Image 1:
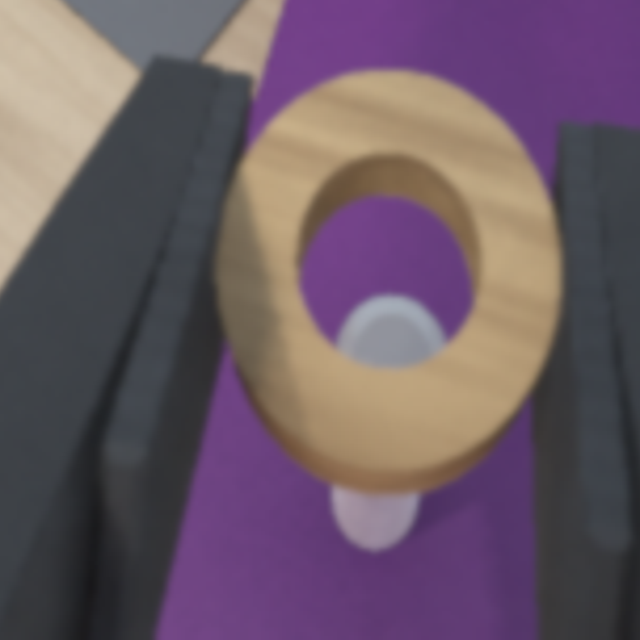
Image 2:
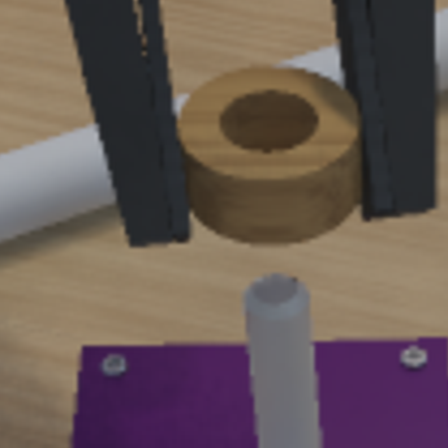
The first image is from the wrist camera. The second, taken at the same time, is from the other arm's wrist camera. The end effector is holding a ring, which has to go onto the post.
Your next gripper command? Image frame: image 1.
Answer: It's lined up and straight, so push it straight on.
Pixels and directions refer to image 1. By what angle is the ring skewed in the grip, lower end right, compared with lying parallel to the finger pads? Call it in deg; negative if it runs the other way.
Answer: 0
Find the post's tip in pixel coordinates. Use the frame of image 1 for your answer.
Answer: [392, 359]
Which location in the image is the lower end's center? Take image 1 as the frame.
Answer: [385, 294]
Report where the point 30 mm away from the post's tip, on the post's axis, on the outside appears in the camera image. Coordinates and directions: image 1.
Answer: [406, 248]
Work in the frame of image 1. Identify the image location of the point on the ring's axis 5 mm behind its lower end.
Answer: [387, 275]
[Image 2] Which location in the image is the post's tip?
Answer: [275, 288]
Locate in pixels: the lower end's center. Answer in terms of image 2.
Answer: [274, 189]
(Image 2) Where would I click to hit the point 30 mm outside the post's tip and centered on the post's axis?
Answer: [256, 81]
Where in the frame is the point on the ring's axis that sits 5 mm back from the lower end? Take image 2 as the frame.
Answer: [271, 153]
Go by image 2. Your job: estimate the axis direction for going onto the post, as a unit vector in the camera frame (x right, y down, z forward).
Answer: [-0.03, 0.65, 0.76]
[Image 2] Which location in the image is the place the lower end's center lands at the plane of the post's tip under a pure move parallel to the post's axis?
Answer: [283, 291]
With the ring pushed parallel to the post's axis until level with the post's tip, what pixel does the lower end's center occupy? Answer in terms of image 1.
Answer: [380, 347]
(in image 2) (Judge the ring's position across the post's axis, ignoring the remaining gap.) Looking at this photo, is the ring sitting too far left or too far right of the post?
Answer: It's sitting too far right.
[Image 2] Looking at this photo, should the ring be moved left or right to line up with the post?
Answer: It should be moved left.
